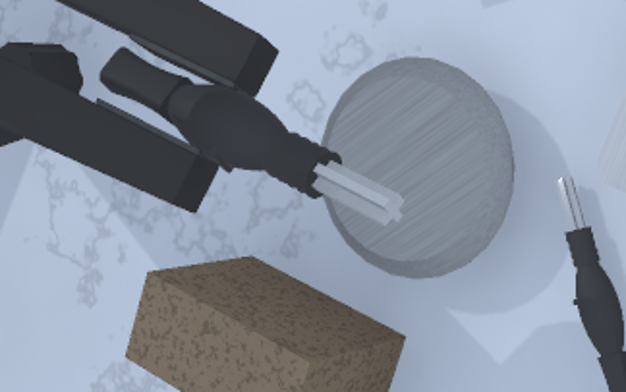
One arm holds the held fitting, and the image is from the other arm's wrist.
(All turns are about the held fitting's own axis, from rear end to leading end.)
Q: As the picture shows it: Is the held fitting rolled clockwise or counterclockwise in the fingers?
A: Clockwise

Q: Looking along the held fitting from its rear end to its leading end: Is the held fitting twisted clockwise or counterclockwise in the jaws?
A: Counterclockwise
